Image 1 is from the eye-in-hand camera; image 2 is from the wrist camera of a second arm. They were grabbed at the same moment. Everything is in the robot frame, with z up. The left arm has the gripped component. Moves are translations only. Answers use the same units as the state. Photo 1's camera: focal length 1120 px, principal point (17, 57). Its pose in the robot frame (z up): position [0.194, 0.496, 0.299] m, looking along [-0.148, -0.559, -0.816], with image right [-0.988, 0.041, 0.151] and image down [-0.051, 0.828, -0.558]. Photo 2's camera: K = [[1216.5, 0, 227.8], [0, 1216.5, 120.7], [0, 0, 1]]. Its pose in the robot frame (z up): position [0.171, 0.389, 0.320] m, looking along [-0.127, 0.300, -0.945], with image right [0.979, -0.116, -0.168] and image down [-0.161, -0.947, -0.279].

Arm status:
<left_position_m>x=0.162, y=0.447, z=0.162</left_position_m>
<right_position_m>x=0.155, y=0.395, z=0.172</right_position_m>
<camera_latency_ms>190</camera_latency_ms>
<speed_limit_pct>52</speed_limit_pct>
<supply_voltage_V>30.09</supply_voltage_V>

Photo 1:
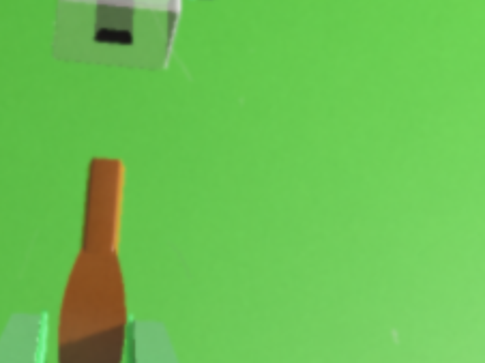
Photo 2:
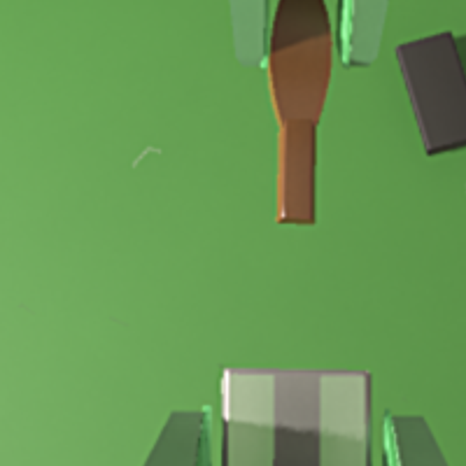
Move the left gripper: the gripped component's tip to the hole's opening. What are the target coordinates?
x=0.160, y=0.428, z=0.165
